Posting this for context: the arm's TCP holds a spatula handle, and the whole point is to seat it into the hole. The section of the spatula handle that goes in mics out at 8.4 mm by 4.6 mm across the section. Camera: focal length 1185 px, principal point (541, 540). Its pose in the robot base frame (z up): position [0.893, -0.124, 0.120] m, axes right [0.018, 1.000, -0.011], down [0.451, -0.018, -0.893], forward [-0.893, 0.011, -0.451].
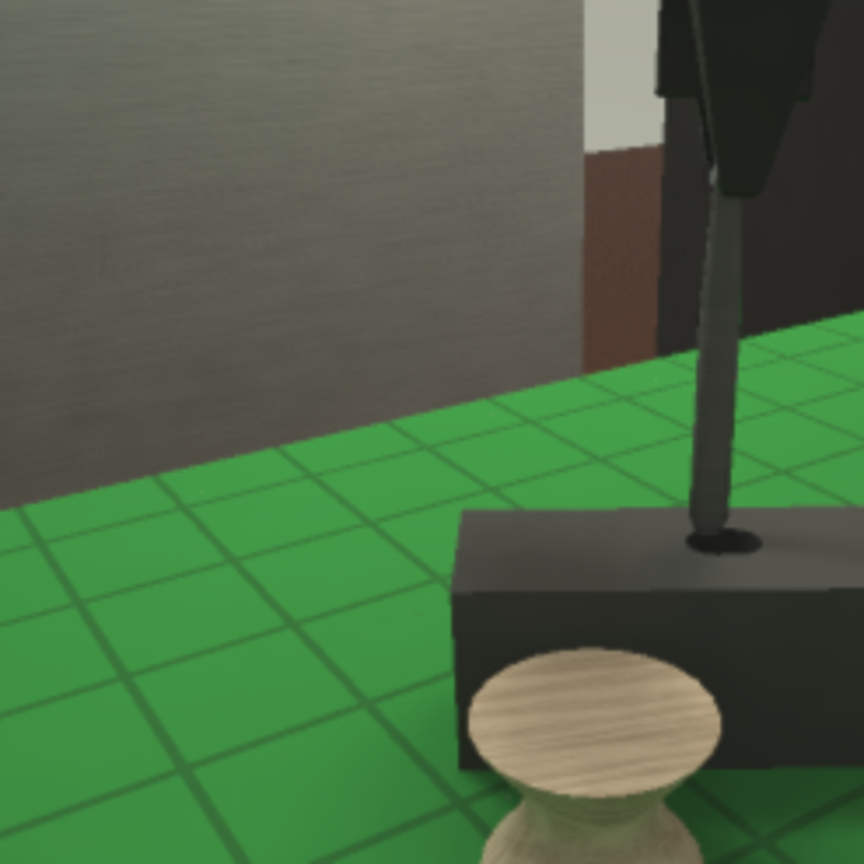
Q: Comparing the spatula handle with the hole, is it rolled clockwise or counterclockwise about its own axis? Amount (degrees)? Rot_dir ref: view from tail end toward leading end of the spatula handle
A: Hard to tell from this view: somewhere between 22° clockwise and 19° counterclockwise. I'd look again from closer, or from another side.
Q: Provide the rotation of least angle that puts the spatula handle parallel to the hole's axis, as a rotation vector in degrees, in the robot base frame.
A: [2, 15, 0]
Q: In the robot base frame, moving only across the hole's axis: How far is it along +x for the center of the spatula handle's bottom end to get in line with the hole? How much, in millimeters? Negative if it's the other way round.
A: 3
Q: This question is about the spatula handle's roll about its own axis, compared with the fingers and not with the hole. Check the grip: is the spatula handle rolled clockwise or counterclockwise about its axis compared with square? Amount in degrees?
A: Unclear from this view: probably between 14° clockwise and 26° counterclockwise. A closer look or another angle would help.
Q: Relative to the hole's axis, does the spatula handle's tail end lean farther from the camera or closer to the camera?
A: Farther
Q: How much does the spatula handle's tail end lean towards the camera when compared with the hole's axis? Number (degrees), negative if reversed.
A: -15
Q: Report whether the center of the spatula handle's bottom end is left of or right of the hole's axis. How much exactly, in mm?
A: Left, 3 mm
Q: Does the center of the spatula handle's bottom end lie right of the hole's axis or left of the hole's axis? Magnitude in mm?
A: Left, 3 mm
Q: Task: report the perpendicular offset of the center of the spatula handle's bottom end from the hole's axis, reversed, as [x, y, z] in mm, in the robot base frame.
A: [2.5, 3.0, 0.0]
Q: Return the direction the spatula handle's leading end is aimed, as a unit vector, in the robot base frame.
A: [0.25, -0.04, -0.97]
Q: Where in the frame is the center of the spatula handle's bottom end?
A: (707, 534)
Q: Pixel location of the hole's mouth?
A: (723, 541)
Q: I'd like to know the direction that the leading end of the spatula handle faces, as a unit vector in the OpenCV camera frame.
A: [-0.03, 0.98, 0.21]
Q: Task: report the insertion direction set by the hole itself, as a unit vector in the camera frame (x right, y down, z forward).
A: [0.01, 0.89, 0.45]
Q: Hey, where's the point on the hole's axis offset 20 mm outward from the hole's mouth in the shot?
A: (729, 452)
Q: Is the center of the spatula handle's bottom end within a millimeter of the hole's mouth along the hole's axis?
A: Yes
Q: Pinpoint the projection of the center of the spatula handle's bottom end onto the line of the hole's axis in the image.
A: (723, 539)
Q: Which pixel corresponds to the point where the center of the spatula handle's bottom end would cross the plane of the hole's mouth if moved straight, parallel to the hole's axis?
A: (707, 536)
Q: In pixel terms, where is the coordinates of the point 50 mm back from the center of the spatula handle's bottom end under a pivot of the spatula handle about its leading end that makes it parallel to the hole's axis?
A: (721, 297)
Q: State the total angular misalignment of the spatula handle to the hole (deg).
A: 15°
